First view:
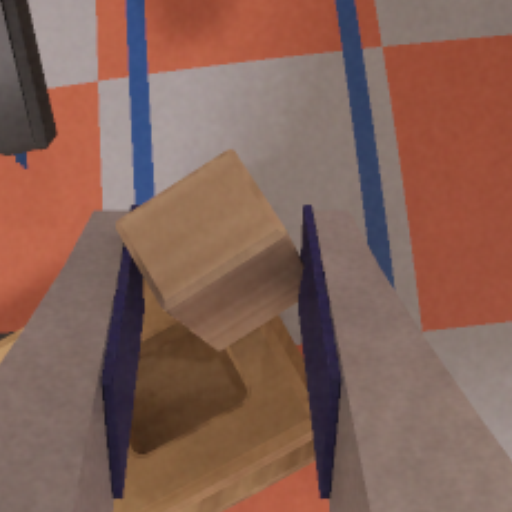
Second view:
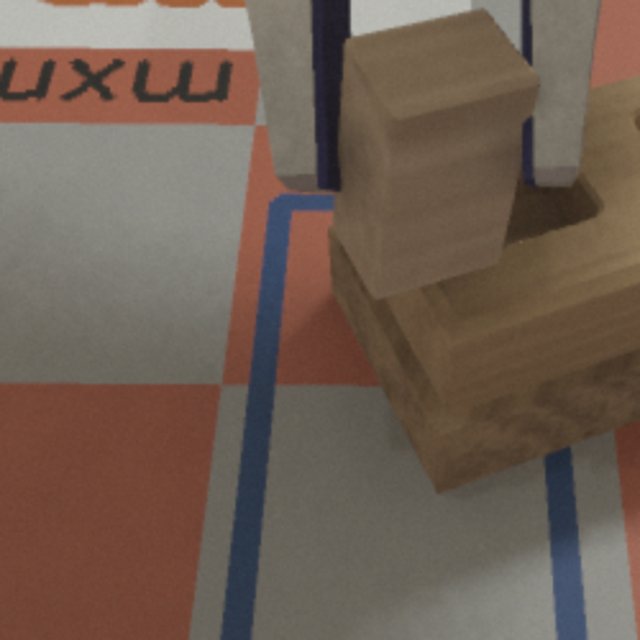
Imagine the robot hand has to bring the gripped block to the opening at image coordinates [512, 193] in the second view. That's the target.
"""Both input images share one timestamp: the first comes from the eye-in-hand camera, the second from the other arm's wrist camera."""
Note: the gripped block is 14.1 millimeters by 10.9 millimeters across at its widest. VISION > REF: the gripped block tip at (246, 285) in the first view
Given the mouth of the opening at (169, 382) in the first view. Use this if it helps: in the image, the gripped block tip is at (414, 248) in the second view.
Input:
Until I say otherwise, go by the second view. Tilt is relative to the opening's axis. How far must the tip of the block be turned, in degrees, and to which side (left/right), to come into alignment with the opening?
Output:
5 degrees, right
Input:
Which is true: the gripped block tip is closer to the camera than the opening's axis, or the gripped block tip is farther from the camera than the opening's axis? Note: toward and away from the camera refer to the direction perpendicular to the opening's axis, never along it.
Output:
closer
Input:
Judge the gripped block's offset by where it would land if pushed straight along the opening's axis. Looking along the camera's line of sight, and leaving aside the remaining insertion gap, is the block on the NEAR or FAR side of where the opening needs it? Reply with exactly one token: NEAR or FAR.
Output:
NEAR
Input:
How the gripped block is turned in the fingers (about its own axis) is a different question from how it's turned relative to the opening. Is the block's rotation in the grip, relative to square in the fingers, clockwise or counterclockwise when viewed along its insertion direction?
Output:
Counterclockwise
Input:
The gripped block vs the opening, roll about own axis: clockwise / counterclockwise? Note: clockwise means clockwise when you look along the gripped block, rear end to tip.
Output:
counterclockwise
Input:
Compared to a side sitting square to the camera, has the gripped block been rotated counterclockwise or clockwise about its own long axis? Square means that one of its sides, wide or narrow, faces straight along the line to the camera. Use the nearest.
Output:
counterclockwise
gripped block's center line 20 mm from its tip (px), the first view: (207, 239)
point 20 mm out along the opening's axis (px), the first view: (135, 356)
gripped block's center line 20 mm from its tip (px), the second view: (437, 95)
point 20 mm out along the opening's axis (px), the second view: (526, 41)
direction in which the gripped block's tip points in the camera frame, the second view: [-0.10, 0.61, 0.79]
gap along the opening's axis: 2.4 mm
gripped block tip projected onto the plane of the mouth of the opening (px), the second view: (414, 264)
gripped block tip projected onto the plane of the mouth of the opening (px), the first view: (247, 289)
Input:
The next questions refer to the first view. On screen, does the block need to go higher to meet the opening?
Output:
No
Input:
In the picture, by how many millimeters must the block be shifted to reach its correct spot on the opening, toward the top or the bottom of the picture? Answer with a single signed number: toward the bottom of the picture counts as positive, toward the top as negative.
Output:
+11.3 mm
